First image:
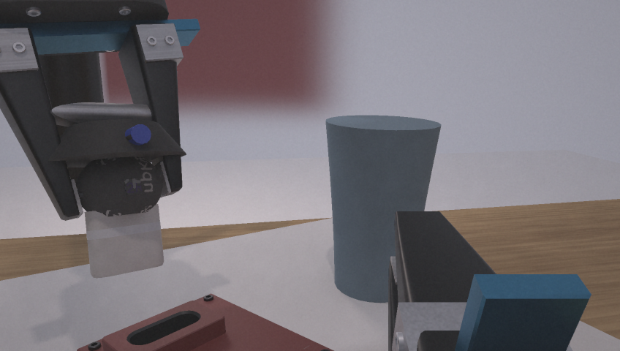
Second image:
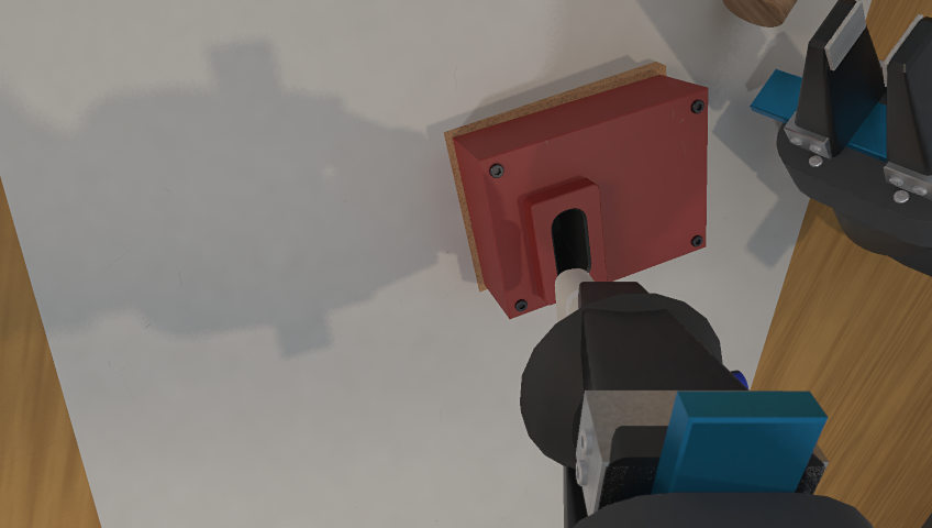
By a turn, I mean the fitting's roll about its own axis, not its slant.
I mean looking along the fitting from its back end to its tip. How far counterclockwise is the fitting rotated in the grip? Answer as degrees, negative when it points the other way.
+7

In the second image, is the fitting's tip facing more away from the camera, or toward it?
away
